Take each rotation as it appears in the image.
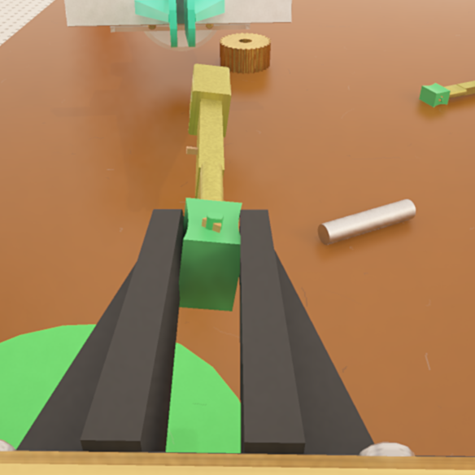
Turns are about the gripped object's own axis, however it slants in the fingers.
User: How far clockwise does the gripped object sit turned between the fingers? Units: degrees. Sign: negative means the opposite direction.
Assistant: +8
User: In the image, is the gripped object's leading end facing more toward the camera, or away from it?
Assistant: away
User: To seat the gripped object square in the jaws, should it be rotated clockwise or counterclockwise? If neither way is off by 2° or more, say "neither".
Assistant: counterclockwise
